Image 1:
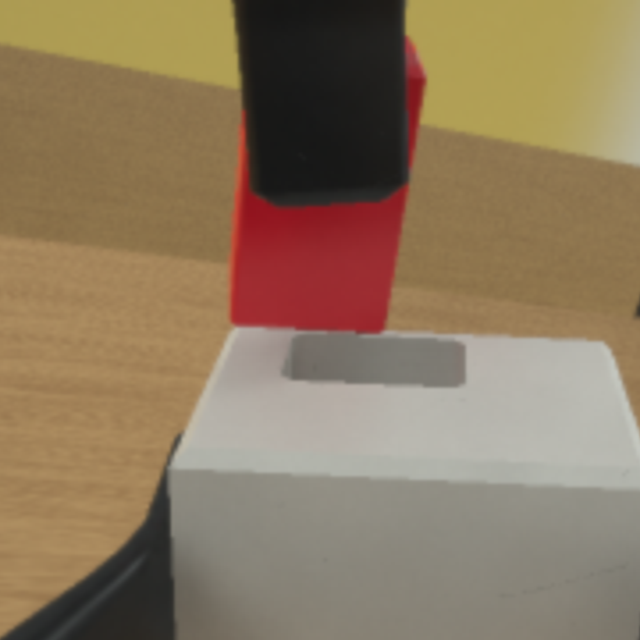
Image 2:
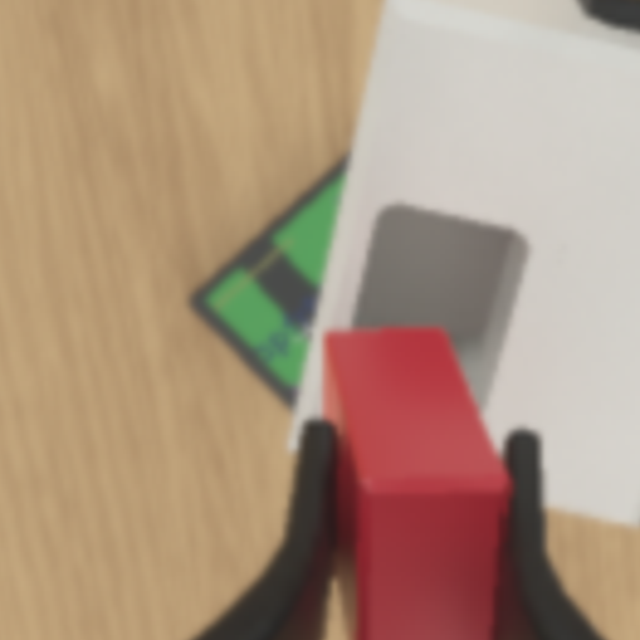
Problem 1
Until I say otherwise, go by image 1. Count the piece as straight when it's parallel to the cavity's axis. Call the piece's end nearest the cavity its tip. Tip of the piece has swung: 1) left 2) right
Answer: 1
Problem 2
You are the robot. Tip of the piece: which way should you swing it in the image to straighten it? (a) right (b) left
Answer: a
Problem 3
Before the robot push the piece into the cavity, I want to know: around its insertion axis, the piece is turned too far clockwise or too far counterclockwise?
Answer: Too far counterclockwise
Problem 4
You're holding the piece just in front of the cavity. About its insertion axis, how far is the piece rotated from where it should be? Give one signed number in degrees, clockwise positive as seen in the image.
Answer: -10°
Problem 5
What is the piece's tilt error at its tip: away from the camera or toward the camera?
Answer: The tip is off by 10° away from the camera.
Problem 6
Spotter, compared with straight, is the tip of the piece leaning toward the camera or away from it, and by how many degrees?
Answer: Away from the camera, 10°
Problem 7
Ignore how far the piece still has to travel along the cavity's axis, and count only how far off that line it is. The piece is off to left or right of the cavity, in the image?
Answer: Left
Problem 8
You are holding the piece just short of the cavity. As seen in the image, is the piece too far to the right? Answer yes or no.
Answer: No
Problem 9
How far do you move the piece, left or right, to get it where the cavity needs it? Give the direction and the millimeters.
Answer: 9 mm right
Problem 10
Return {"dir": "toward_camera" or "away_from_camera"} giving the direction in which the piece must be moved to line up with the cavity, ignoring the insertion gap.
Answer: {"dir": "toward_camera"}
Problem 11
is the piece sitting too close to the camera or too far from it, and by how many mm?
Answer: too far from the camera, 4 mm
